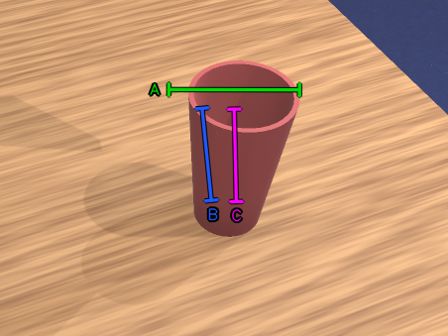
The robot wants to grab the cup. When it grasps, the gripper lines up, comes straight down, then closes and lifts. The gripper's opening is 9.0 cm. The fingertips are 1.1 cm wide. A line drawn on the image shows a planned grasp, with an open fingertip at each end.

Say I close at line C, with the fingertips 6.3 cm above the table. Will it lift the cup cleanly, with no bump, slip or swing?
Yes.
